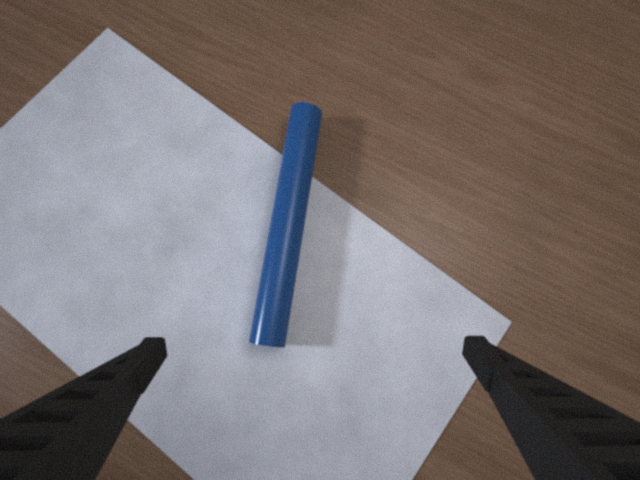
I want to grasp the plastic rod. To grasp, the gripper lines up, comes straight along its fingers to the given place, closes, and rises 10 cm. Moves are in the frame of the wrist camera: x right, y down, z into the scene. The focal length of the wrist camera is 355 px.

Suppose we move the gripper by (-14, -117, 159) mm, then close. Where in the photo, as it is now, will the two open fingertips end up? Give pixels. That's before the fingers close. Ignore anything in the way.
(238, 132) and (362, 133)

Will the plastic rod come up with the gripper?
No

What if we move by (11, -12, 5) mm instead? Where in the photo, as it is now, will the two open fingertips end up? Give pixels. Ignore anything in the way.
(205, 306) and (487, 305)

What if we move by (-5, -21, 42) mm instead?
(195, 269) and (412, 269)
